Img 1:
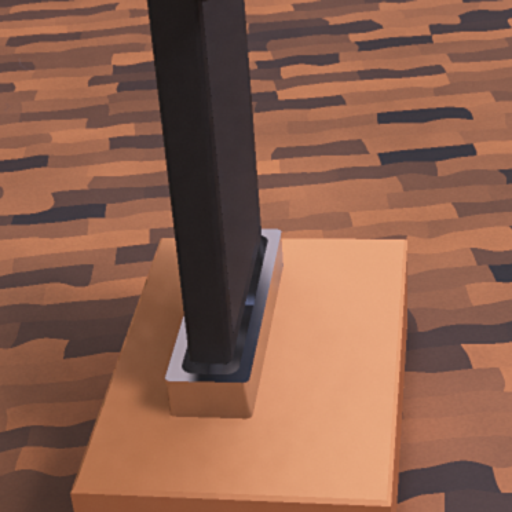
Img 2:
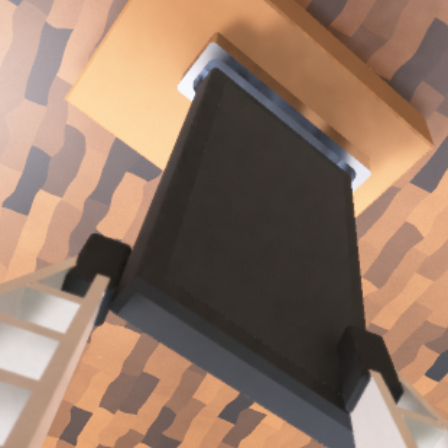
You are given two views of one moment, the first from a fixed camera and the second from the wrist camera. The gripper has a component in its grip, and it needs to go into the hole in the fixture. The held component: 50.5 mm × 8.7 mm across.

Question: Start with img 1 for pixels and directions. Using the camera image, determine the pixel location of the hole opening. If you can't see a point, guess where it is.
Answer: [227, 299]

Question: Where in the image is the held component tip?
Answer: [228, 297]

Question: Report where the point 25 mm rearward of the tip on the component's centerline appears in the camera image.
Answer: [218, 195]

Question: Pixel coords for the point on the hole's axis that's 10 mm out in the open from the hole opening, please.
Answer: [223, 259]

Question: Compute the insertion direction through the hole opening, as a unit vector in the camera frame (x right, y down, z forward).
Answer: [0.09, 0.82, 0.57]

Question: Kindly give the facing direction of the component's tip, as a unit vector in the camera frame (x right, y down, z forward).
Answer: [0.09, 0.82, 0.57]

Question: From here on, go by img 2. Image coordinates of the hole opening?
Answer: [276, 132]

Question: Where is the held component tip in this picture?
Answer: [277, 133]

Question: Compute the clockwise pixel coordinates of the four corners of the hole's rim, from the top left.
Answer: [214, 54], [360, 174], [332, 200], [188, 87]

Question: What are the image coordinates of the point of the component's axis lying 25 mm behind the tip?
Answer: [272, 174]

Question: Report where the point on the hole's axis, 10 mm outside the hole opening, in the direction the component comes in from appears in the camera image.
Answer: [275, 147]

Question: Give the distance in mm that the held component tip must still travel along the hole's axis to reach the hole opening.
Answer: 0.2 mm

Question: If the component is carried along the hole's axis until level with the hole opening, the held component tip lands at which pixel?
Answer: [277, 132]

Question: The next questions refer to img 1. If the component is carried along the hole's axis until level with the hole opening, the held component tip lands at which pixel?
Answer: [228, 298]

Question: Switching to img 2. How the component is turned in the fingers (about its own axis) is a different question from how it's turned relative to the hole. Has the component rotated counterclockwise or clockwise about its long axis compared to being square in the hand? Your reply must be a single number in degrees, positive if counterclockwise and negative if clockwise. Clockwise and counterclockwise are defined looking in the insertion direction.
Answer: -18

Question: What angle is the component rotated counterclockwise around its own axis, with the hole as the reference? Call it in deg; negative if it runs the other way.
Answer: 0

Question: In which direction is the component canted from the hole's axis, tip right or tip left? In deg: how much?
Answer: 0°
